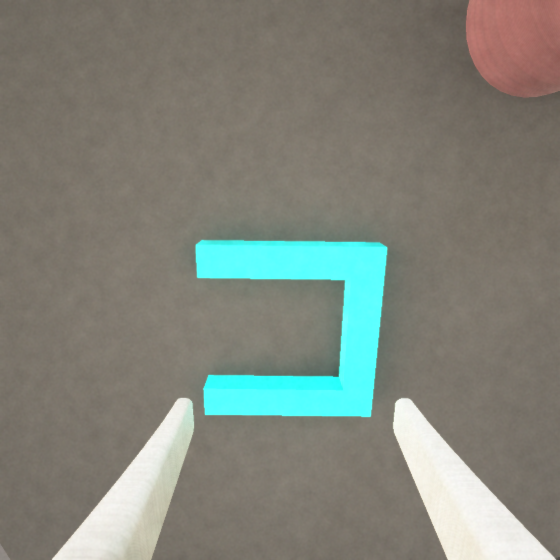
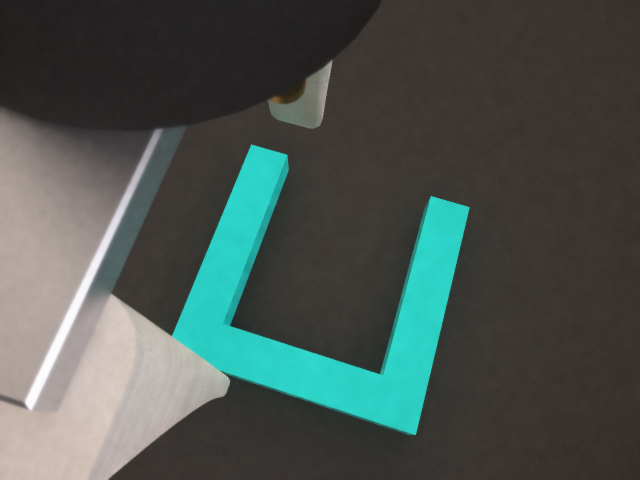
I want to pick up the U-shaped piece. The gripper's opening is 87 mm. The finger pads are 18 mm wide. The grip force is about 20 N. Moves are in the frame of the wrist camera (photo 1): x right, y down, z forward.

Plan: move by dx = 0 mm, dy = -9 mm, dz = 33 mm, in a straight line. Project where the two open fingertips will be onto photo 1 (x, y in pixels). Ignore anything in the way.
[208, 372] and [374, 372]

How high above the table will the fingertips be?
4 mm

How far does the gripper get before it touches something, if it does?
About 27 mm
